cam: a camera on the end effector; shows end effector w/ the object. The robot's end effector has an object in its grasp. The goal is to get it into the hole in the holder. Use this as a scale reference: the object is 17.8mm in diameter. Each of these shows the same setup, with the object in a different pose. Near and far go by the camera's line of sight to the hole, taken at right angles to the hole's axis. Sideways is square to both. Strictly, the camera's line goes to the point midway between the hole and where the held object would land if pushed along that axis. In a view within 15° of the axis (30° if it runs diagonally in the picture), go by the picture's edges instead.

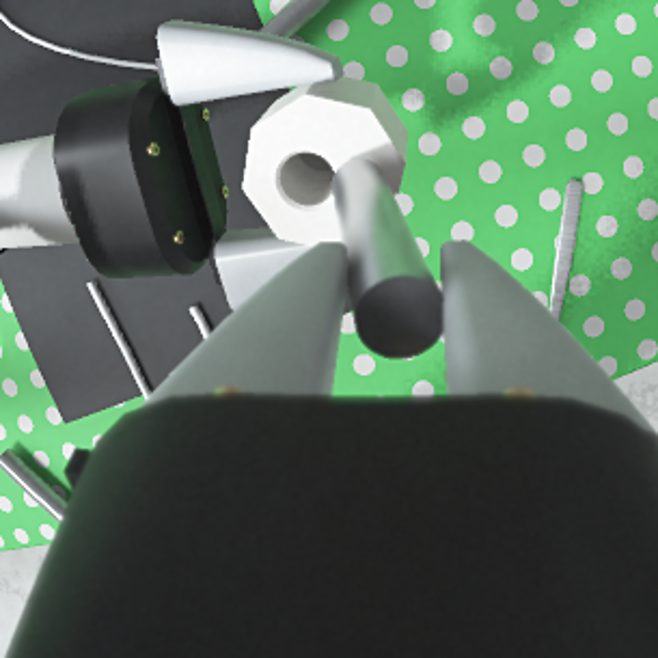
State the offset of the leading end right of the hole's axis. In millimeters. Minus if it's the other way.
16.4
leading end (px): [358, 185]
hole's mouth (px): [307, 180]
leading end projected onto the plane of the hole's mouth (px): [359, 181]

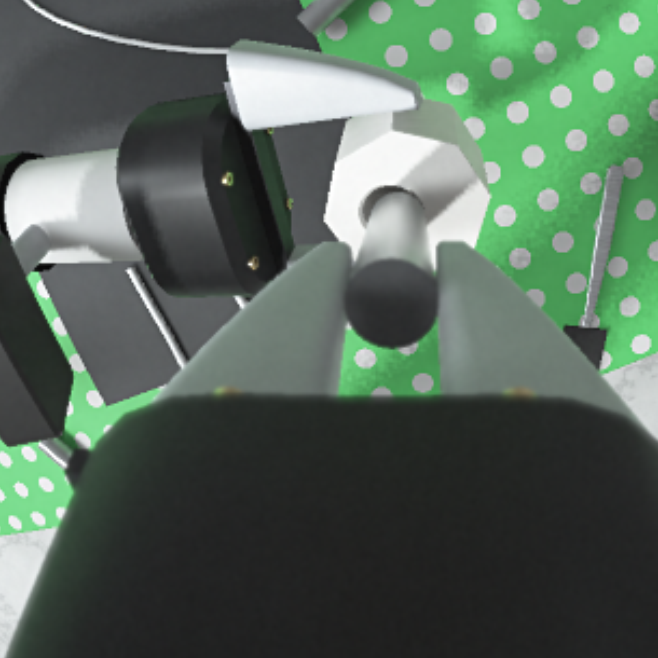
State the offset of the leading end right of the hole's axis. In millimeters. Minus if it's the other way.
2.4
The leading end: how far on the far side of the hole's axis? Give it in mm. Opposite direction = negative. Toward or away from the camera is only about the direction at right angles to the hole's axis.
0.4
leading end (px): [398, 219]
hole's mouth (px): [391, 213]
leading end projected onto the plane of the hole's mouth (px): [398, 214]

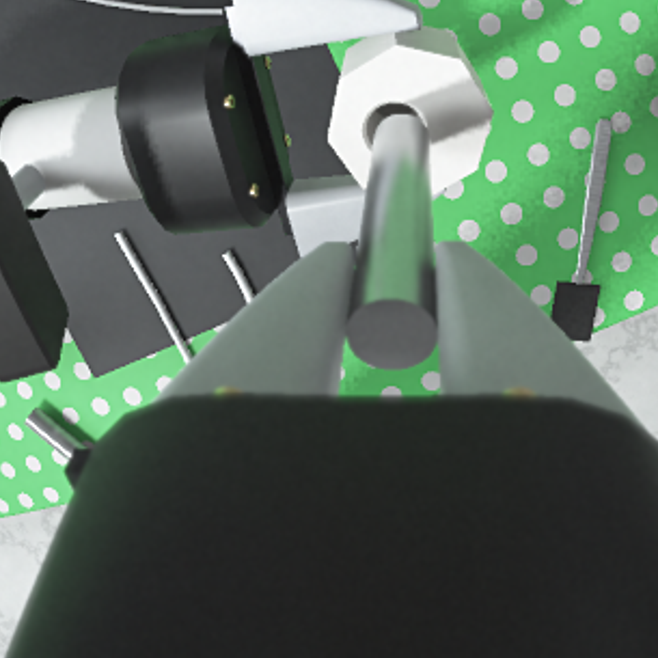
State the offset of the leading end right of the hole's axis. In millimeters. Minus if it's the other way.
2.2
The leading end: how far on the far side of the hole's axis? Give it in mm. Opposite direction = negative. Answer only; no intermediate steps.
-0.5
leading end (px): [401, 140]
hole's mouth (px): [394, 130]
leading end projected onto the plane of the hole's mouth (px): [401, 129]

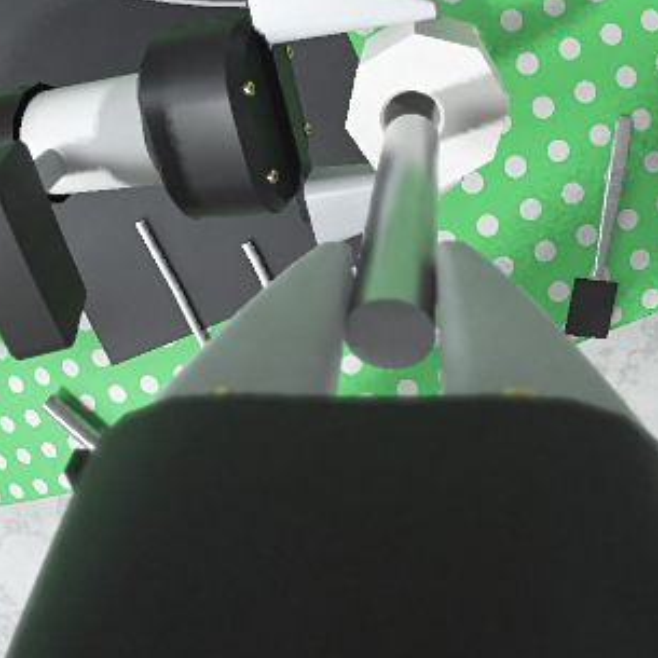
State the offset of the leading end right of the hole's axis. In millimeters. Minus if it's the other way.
0.1
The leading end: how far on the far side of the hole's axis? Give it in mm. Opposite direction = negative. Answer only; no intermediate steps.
2.3
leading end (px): [411, 140]
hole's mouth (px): [412, 118]
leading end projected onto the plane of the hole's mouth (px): [412, 125]

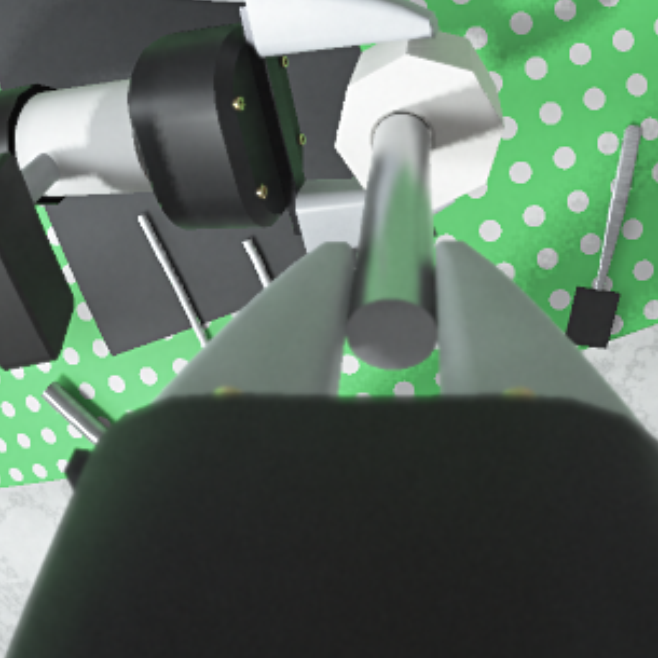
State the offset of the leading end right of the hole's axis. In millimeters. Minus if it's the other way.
-0.3
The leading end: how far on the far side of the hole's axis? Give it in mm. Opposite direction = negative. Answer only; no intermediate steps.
-2.2
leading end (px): [401, 140]
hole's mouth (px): [402, 140]
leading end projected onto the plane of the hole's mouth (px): [402, 134]

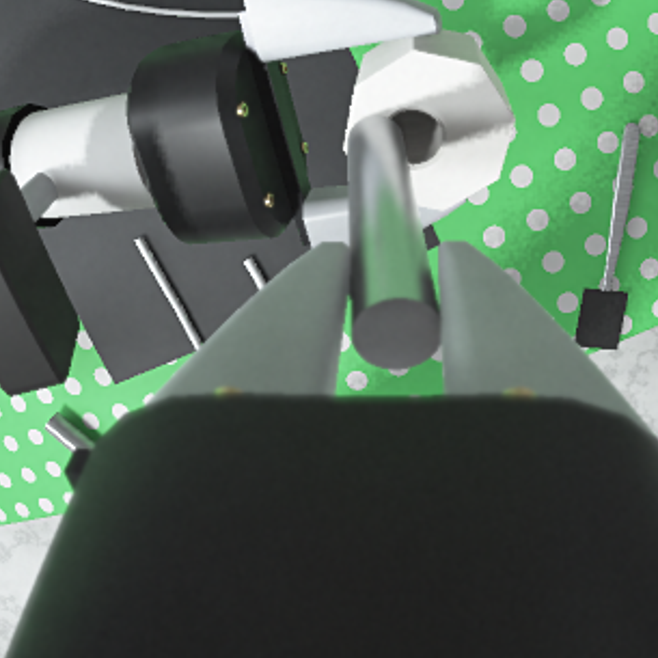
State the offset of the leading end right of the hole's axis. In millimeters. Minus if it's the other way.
-11.8
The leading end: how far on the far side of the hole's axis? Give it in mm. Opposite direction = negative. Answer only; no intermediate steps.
1.4
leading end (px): [375, 141]
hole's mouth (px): [412, 139]
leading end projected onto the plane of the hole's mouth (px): [375, 140]

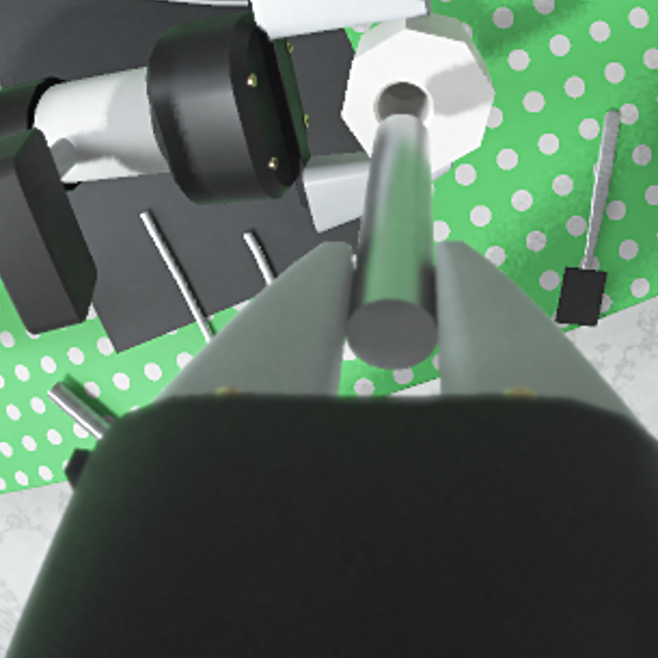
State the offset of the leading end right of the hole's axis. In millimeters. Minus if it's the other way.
0.0
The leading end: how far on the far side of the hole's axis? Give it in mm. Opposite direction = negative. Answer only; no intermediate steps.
0.0
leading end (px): [401, 140]
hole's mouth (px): [403, 108]
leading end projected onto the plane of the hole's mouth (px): [403, 108]

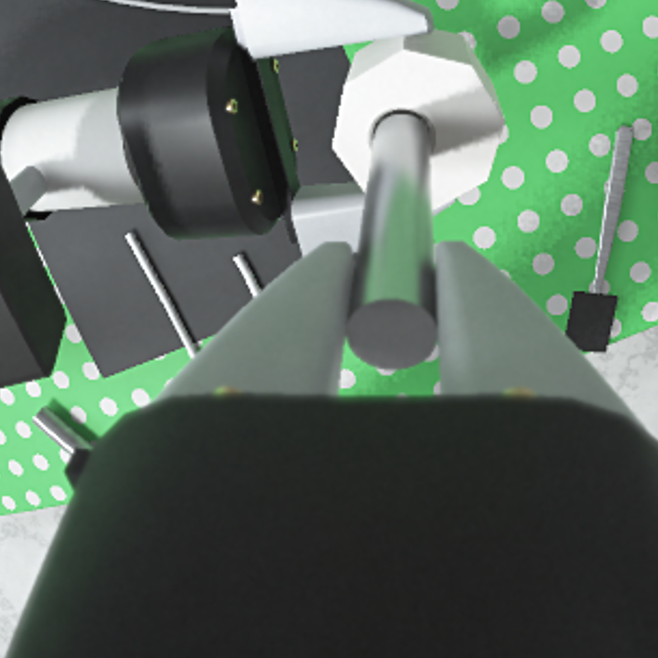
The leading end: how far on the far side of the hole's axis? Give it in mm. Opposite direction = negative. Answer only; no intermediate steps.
0.4
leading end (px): [401, 140]
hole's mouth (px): [401, 138]
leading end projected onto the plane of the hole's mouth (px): [401, 139]
